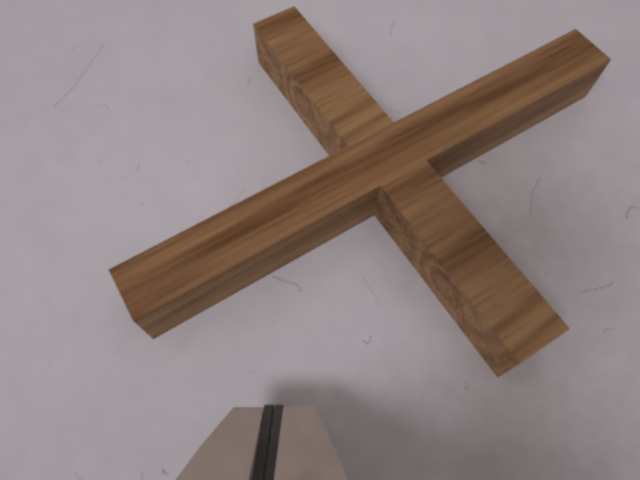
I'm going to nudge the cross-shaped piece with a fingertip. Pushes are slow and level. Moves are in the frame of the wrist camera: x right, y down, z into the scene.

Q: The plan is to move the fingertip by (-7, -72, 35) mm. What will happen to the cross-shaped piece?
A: It slides, and turns clockwise by about 25° (seen from above).

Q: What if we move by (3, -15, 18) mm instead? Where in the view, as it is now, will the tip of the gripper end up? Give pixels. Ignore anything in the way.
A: (291, 353)

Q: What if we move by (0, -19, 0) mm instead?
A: (274, 355)

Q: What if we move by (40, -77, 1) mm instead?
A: (442, 107)
